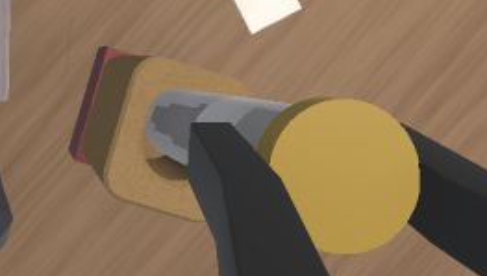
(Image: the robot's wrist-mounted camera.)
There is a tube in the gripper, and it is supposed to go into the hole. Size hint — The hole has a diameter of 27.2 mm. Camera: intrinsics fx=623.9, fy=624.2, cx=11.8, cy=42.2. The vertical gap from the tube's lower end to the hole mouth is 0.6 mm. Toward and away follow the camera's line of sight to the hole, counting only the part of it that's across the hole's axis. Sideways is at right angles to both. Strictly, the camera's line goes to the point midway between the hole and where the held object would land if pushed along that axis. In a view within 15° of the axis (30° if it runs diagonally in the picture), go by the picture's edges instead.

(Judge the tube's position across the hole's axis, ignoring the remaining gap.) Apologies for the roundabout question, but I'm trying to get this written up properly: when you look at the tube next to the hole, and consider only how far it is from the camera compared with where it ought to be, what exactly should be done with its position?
Move it farther from the camera
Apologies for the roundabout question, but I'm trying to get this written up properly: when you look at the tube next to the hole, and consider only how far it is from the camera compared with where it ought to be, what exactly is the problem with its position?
It's too close to the camera
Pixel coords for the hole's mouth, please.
(178, 146)
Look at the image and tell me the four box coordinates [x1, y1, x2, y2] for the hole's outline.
[143, 111, 213, 181]
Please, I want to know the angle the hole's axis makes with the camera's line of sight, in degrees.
17.1
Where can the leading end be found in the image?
(178, 122)
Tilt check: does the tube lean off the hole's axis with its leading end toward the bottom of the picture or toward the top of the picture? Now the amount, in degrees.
2.2° down
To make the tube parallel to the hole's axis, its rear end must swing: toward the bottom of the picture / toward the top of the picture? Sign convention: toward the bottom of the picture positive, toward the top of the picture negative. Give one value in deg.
2.2
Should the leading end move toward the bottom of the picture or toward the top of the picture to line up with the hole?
down
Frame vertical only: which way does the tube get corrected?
Toward the bottom
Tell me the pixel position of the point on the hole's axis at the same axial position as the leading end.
(179, 147)
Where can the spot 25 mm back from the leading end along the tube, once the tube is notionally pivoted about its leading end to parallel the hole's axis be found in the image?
(197, 131)
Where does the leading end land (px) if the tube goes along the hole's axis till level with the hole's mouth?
(177, 122)
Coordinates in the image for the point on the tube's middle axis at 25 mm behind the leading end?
(199, 129)
